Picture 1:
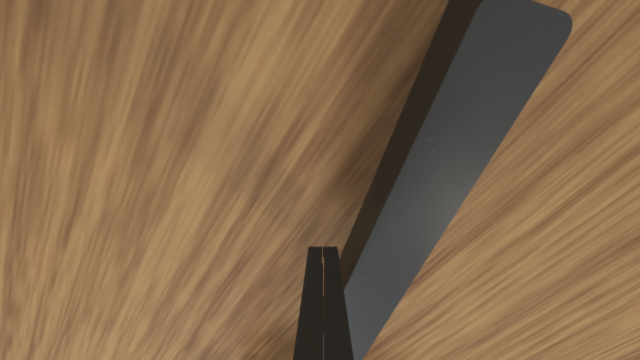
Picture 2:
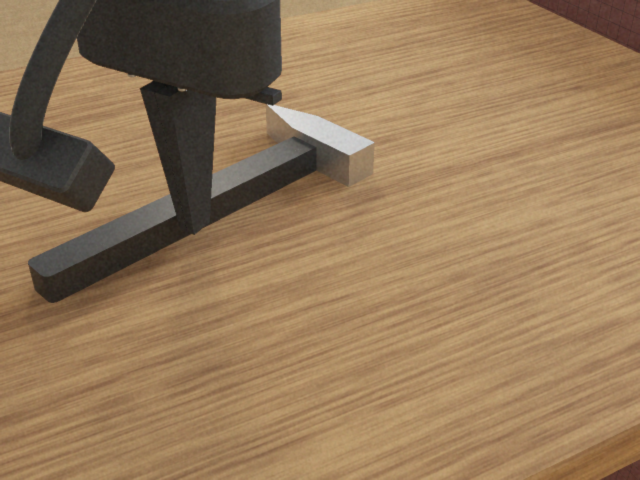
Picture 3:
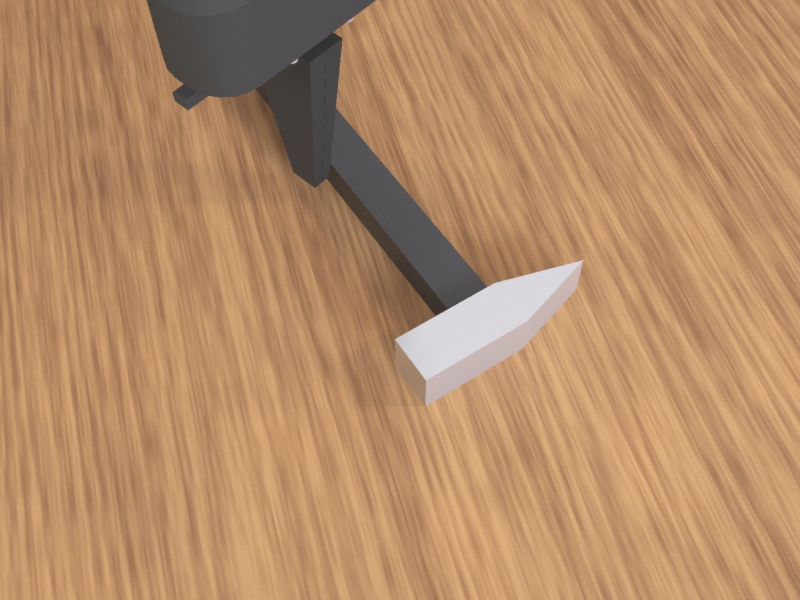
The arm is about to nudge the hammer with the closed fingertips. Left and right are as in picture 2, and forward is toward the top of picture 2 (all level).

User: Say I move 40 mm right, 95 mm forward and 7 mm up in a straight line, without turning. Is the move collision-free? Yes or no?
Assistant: No
